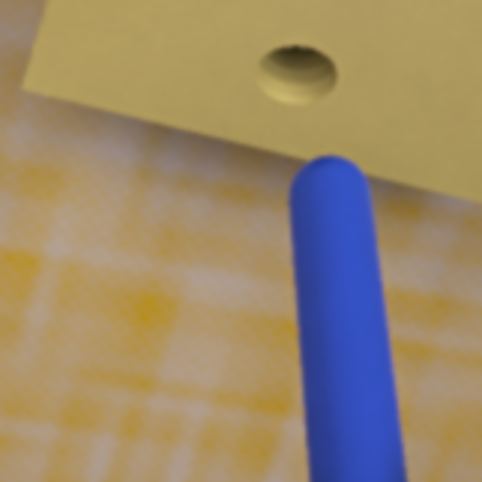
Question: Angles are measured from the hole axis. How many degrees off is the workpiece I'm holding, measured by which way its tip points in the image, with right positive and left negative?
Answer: -7°
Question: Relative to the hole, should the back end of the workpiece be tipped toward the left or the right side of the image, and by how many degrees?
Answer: Toward the left side, 7 degrees
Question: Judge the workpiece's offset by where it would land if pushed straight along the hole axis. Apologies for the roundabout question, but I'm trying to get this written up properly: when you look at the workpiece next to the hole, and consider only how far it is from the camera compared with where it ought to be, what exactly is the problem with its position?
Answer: It's too far from the camera
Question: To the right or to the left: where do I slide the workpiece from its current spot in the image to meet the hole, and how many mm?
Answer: To the left, 3 mm
